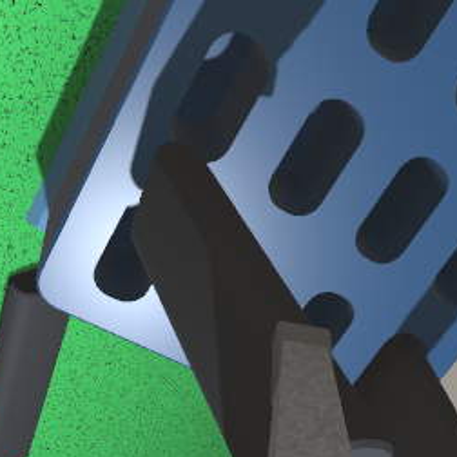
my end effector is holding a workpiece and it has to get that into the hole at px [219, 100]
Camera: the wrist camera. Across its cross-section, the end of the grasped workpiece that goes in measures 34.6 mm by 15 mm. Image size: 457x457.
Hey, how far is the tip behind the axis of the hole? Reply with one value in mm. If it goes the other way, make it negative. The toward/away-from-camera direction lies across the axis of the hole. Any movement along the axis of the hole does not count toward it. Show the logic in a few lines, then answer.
Tip at [164, 196], hole at [219, 100]
Gap along the axis ≈ 20.6 mm
Pushed straight in, it lands at [162, 173]
Its miss has a component of 60.4 px away from the viewer
Scale that way ≈ 3.31 px/mm
Offset = 60.4 / 3.31 = 18.2 mm
Final answer: 18.2

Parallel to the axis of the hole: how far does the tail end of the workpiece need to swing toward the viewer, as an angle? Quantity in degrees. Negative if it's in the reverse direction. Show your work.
If it were straight, the workpiece would be seen about 20° from end-on
It's seen about 31° from end-on
Its tail end leans 31 - 20 = 11° away from the viewer, so its tip points toward the viewer
Final answer: 11

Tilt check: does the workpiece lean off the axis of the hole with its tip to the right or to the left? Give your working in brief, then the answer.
Tip at [164, 196]
50 mm back along its center line: [215, 288]
If it were straight, that would be at [171, 268]
The difference has a component of 37.8 px to the right
At about 3.95 px/mm, that's 37.8 / 3.95 = 9.6 mm
Its tail end leans asin(9.6 / 50) = 11° that way, so its tip points to the left
Final answer: left

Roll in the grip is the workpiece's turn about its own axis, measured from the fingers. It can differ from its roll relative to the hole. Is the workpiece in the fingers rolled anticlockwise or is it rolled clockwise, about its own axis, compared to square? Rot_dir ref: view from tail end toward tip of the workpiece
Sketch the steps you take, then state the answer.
Across its tip, its midline runs from [144, 192] to [184, 200]
Square in the fingers, that would run from [143, 195] to [185, 197]
So it's rolled about 11° clockwise
Final answer: clockwise

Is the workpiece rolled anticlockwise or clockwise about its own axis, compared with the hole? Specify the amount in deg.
anticlockwise, 11°

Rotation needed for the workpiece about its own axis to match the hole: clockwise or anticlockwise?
clockwise
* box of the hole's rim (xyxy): [170, 33, 270, 162]
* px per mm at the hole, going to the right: 3.3
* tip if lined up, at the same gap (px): [226, 119]
